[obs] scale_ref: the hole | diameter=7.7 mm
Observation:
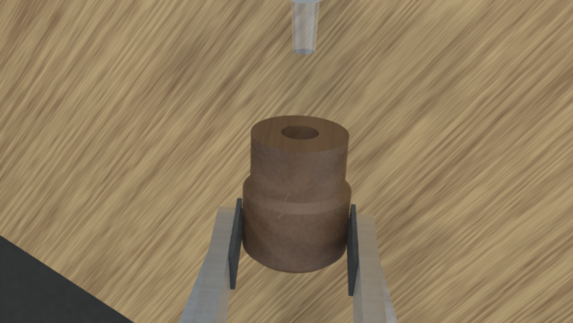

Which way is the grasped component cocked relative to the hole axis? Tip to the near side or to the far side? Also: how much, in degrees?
0°
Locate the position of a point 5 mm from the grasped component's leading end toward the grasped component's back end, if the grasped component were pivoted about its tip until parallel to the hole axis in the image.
(305, 26)
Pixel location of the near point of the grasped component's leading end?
(303, 54)
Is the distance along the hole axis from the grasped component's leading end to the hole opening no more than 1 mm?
no
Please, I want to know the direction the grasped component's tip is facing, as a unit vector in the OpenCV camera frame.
[-0.01, 0.91, 0.41]
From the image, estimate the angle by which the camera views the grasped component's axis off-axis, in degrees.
76°
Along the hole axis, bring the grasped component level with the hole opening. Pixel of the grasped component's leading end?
(300, 124)
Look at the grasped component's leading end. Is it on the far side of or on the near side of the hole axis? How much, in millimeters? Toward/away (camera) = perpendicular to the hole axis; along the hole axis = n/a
far side, 4.5 mm
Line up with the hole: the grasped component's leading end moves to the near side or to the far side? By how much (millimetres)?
near side, 4.5 mm
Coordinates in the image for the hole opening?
(300, 132)
